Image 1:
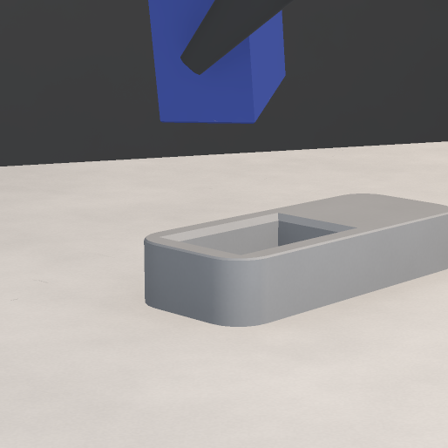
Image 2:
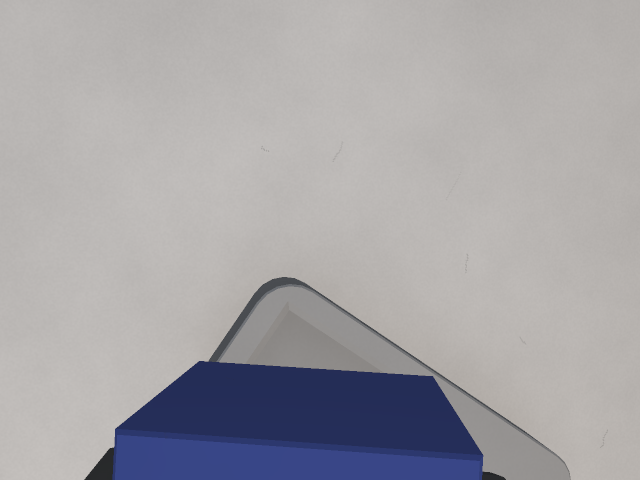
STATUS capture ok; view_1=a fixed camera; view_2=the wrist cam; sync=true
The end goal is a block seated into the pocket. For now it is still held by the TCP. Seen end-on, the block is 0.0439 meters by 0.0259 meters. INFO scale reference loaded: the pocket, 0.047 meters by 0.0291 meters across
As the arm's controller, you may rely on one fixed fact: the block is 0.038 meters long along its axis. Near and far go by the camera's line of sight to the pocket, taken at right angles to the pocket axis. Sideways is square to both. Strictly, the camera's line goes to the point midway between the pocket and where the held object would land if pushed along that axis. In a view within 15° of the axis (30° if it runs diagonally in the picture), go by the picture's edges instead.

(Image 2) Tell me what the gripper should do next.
Swing the block's rear end 10° to the right and 7° further from the camera, pivoting on its leading end. Roll it 31° clockwise, as seen from its rear end. Move the block 7 mm to the right and 12 mm further from the camera. Then push it straight in.

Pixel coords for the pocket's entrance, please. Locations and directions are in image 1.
(260, 232)

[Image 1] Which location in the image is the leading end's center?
(226, 98)

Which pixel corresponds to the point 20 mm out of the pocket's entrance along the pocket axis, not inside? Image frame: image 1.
(261, 166)

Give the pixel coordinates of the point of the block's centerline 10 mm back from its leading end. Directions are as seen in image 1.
(223, 64)

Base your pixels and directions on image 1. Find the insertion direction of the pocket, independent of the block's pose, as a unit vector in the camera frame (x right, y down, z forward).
[-0.02, 0.98, 0.21]

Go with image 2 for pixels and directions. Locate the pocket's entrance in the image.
(331, 404)

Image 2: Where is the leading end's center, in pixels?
(311, 436)

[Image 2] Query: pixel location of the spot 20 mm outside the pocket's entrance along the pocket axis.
(346, 433)

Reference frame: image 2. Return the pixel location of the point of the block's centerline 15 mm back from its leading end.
(305, 470)

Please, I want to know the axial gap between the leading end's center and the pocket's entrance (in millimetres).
41 mm

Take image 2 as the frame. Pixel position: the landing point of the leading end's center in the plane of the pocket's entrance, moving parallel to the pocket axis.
(290, 375)

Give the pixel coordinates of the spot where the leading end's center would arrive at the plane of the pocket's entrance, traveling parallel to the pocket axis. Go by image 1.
(226, 239)

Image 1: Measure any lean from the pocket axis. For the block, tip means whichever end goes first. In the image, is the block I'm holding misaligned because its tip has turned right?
Yes

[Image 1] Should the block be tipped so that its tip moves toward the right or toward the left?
Its tip should move toward the left.
